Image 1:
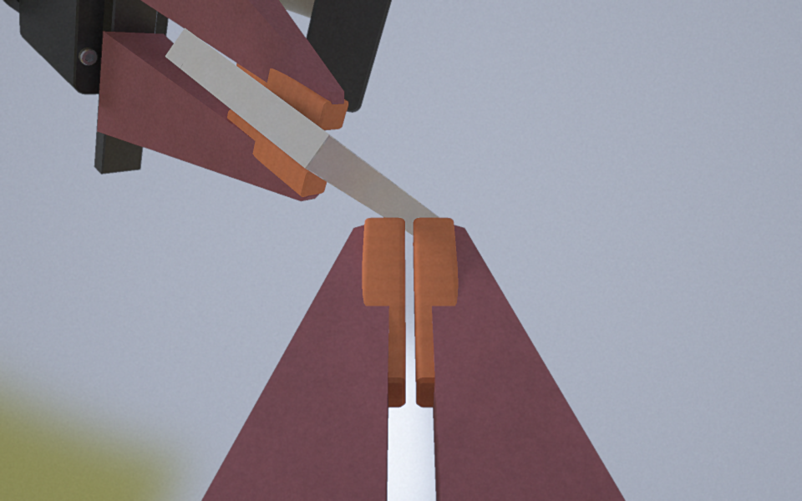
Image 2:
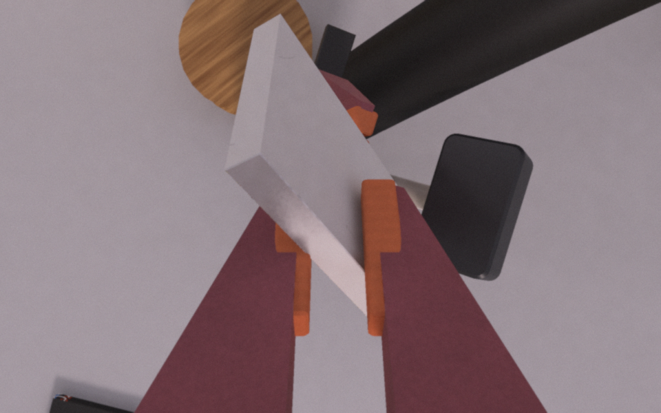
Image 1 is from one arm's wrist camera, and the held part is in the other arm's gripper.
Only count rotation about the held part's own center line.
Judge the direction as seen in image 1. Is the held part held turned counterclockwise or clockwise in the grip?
Clockwise

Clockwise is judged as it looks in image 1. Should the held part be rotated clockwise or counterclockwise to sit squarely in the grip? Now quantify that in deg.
30 deg counterclockwise

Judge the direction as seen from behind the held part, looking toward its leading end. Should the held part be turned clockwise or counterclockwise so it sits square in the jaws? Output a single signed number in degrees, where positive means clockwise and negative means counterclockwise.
30
